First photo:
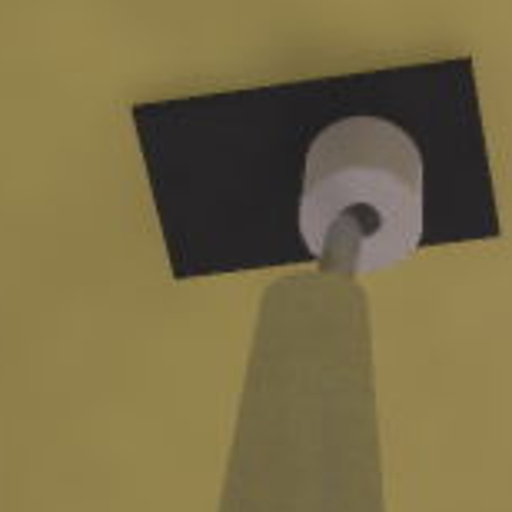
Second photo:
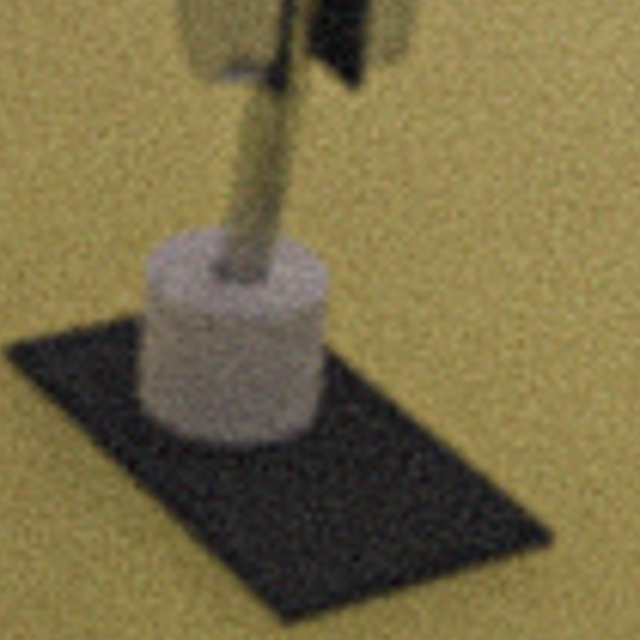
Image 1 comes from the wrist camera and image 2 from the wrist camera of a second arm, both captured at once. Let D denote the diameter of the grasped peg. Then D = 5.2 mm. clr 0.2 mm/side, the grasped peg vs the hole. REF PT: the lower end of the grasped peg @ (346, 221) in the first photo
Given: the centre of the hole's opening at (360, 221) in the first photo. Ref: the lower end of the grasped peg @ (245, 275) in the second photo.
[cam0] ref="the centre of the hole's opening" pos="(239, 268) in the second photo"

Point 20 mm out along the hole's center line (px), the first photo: (355, 314)
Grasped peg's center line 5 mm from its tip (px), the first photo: (342, 244)
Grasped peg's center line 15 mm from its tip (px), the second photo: (270, 132)
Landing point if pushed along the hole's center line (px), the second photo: (245, 277)
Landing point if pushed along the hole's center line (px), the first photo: (346, 220)

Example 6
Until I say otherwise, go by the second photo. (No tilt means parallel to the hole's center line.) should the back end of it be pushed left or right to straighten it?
left

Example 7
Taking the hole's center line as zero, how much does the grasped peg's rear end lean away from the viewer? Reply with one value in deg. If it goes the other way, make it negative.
-3

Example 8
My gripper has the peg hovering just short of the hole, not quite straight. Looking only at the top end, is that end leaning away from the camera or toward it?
Toward the camera.

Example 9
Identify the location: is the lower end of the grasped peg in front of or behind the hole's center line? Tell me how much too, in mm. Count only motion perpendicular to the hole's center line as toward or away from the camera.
In front, 1.8 mm

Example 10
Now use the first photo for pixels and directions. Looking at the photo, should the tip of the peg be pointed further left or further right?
It should be pointed further left.

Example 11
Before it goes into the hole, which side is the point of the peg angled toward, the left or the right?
It's angled toward the right.

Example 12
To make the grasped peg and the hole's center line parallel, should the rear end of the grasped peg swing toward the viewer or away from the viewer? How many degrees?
Toward, 3°
